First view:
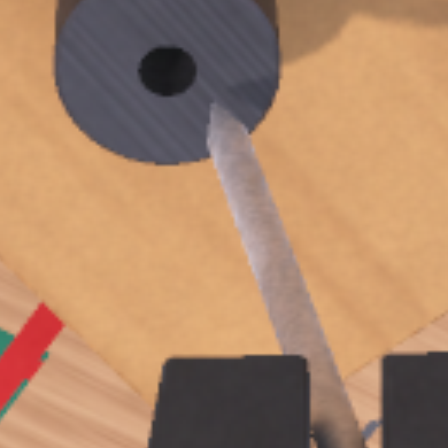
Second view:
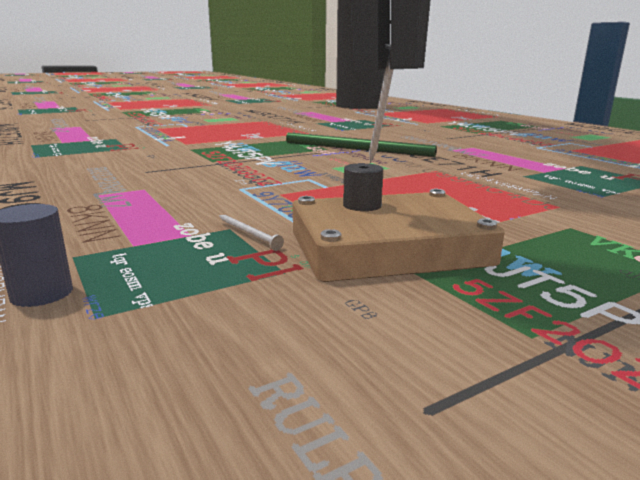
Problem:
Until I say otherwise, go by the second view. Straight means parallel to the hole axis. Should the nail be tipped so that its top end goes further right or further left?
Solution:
left
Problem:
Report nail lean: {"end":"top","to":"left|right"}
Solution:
{"end":"top","to":"right"}
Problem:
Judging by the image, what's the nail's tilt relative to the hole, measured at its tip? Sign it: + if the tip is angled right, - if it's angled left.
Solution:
-9°
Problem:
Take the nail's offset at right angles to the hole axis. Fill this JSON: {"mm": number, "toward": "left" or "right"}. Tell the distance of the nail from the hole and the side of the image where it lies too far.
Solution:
{"mm": 2.6, "toward": "right"}
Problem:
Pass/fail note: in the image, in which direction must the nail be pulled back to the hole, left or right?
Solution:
Left
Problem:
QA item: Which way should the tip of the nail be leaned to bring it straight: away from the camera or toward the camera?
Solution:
The tip should be leaned 6° toward the camera.
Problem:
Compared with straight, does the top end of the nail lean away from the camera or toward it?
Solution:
toward
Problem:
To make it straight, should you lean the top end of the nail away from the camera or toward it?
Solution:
away
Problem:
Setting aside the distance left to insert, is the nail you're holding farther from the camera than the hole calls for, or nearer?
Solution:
Nearer
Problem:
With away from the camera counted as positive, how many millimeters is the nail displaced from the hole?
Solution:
-2.3 mm
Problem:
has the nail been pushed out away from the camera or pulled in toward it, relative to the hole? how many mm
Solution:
pulled in toward the camera, 2.3 mm
